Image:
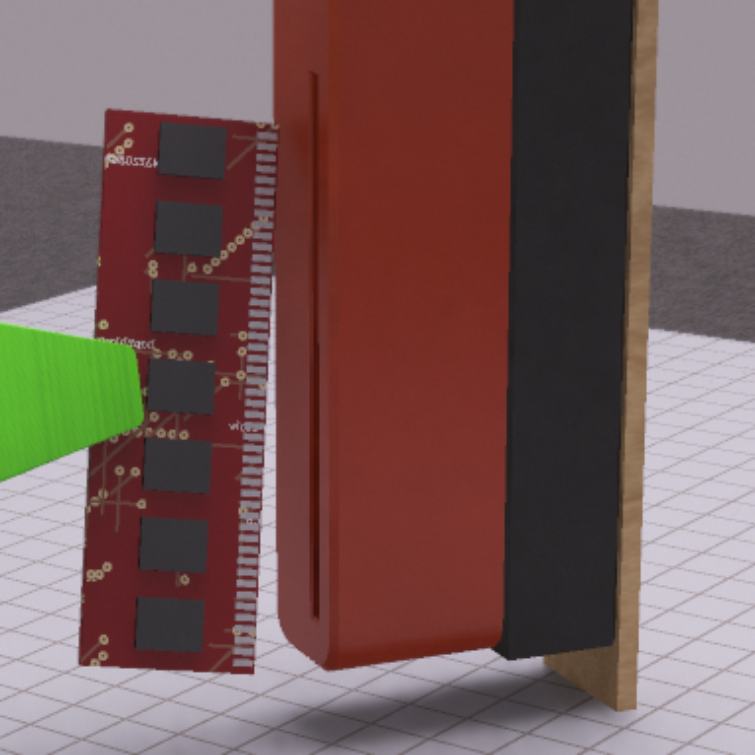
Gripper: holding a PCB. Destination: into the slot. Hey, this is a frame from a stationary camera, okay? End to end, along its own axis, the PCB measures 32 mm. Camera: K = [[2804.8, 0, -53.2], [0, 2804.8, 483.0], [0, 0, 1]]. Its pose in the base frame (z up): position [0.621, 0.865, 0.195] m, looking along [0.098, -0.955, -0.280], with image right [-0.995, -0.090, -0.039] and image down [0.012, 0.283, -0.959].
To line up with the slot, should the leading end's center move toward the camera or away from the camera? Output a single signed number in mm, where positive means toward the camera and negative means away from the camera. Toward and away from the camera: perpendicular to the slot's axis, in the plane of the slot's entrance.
-0.2

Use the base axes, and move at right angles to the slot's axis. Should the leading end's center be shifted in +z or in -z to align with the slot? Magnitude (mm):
6.4 mm +z

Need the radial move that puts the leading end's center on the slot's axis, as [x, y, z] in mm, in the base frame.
[0.7, -1.8, 6.4]

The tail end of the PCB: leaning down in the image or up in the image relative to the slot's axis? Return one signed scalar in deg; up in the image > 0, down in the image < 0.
10.3

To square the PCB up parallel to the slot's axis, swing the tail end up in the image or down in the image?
Down

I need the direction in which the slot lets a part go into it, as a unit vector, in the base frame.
[-0.93, -0.37, 0.00]

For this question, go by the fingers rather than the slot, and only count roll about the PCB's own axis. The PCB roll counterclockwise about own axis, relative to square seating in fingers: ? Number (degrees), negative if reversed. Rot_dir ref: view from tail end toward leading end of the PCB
-0.4

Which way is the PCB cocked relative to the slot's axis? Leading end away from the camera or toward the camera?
Toward

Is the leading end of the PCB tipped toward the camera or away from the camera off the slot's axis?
Toward

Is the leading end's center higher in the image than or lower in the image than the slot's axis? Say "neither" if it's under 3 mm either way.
Lower

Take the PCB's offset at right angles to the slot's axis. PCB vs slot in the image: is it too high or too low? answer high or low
low

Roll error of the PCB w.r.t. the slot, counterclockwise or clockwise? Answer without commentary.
Counterclockwise

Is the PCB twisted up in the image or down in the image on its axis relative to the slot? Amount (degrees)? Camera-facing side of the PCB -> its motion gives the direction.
18.2° up

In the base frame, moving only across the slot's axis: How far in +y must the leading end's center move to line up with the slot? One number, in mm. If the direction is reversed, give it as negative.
-1.8
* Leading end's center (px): (265, 398)
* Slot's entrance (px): (314, 354)
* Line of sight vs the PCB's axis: 73.4°
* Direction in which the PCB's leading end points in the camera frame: [0.98, 0.06, 0.18]
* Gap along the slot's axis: 10.2 mm
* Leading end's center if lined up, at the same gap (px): (261, 360)
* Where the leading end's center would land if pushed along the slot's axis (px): (318, 391)
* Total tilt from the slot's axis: 11.5°
